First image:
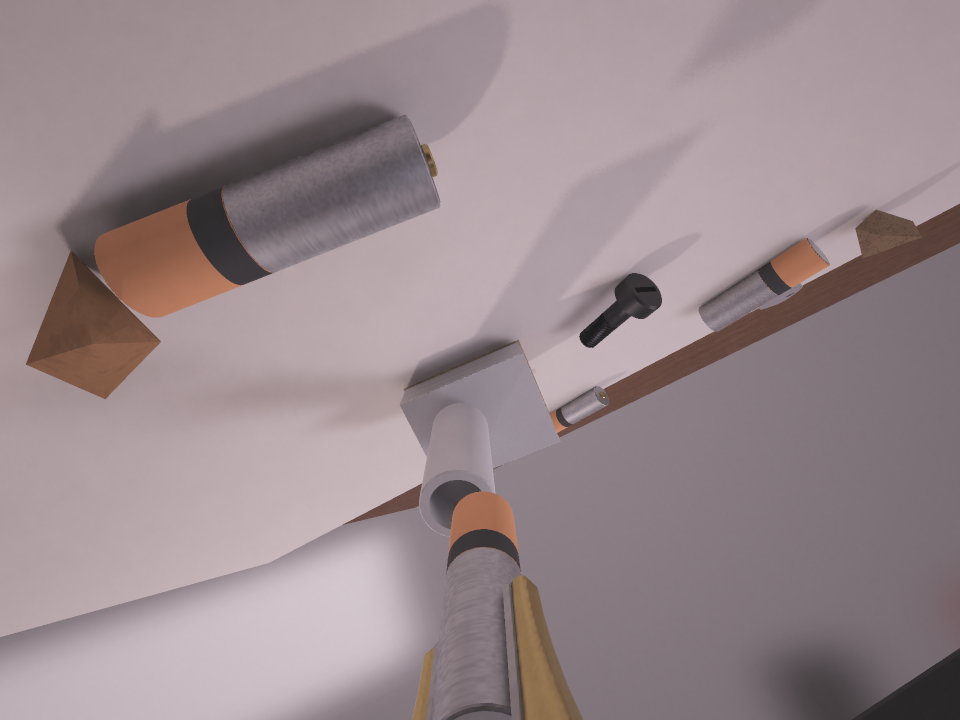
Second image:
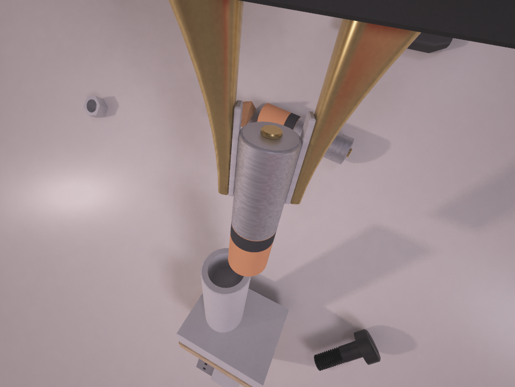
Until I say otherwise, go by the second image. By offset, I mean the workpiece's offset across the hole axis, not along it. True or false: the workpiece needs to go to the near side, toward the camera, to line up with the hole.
False
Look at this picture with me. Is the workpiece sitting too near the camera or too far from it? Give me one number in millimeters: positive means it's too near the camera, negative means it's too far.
+1 mm
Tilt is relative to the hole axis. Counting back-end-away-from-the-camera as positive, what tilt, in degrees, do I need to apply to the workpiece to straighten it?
-3 degrees
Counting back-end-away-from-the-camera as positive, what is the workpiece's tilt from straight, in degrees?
3 degrees
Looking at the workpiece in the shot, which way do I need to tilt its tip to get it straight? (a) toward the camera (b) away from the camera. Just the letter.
b
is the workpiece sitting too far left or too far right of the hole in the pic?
too far right
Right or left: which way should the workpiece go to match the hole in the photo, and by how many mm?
Left, 8 mm
